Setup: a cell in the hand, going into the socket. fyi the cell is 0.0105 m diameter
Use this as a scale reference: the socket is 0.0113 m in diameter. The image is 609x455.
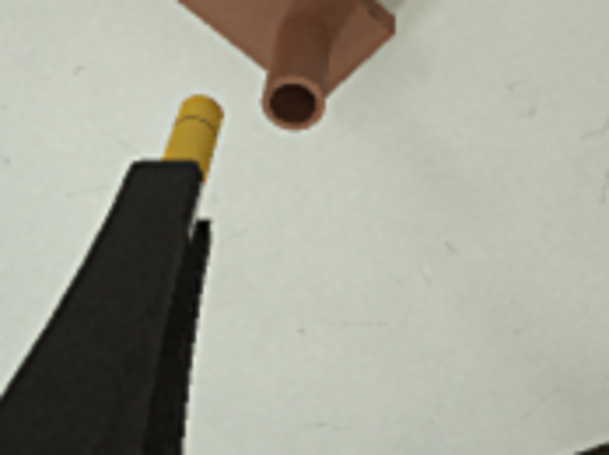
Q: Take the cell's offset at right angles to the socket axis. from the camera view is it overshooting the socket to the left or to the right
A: to the left
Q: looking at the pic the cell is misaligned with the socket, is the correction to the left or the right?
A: to the right
